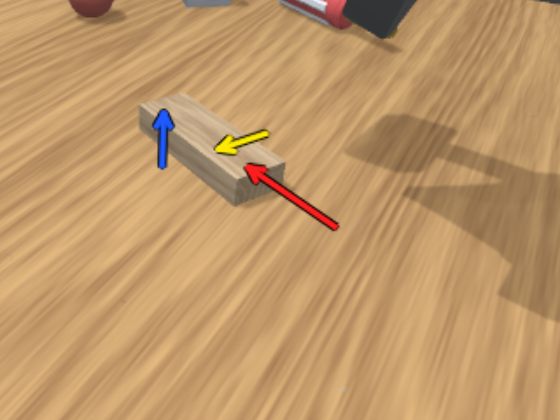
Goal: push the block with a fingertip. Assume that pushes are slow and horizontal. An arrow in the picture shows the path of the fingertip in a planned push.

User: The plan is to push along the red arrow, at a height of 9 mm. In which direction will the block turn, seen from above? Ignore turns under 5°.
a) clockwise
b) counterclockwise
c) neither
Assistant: c
